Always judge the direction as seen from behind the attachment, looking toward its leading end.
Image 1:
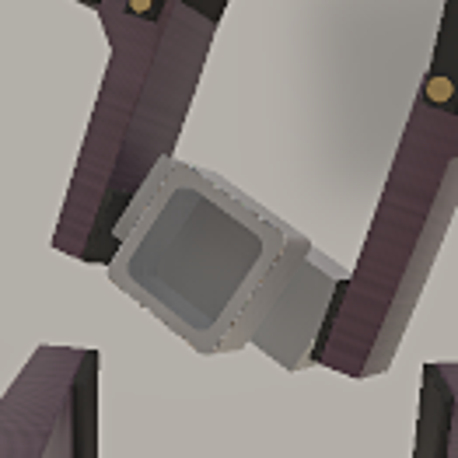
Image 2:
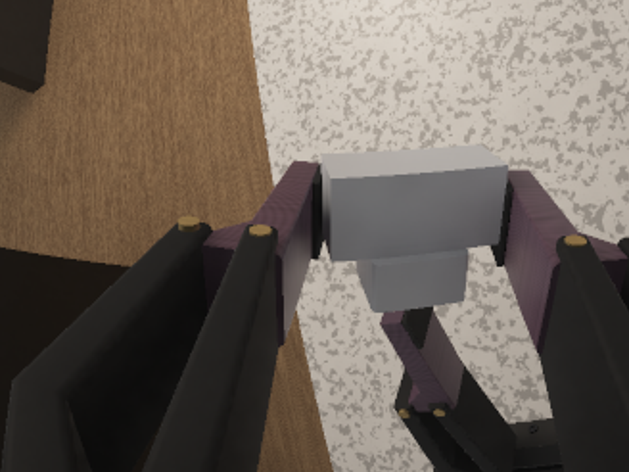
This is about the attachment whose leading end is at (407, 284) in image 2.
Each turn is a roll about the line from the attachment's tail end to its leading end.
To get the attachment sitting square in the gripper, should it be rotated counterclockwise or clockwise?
clockwise
